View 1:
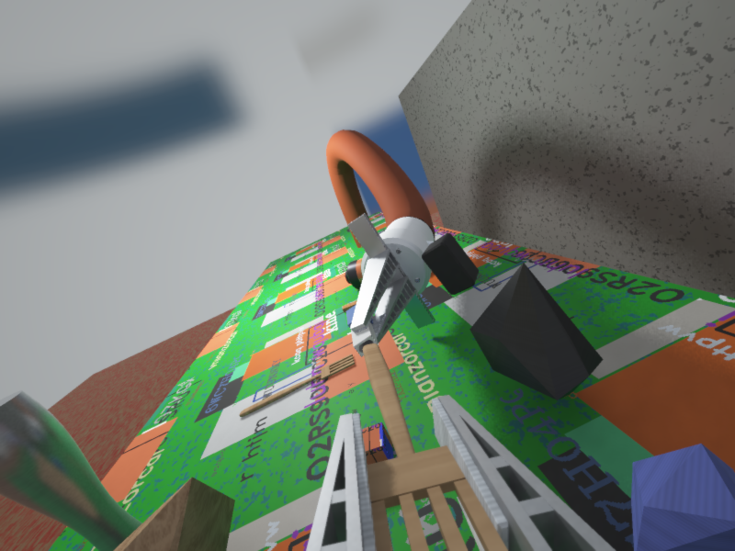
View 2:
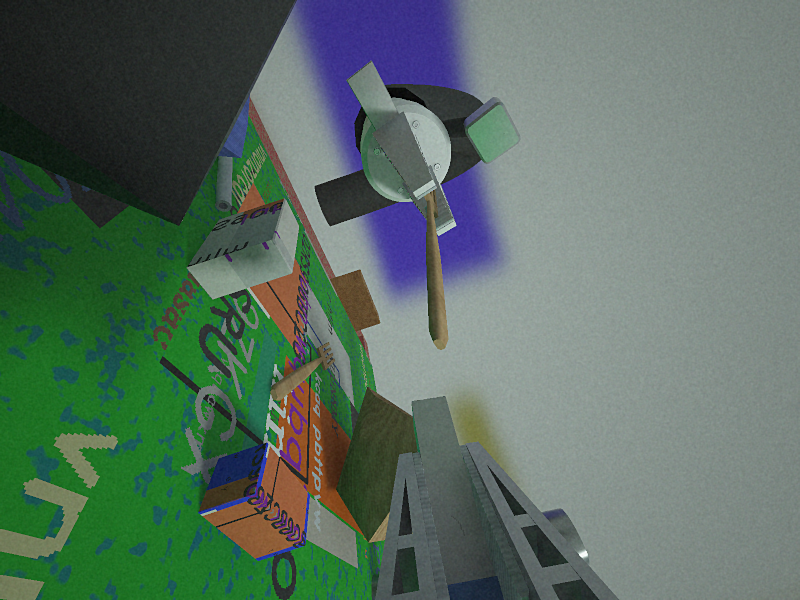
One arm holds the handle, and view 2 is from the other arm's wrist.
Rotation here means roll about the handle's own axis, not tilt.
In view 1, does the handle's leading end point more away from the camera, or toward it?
Away

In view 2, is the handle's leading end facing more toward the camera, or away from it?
Toward
